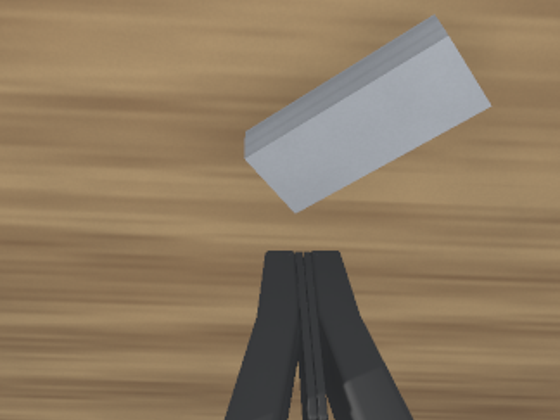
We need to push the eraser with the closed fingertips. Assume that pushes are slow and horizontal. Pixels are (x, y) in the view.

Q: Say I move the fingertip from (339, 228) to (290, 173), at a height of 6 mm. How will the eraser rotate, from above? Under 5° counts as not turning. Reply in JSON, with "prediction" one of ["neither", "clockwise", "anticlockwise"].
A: {"prediction": "clockwise"}
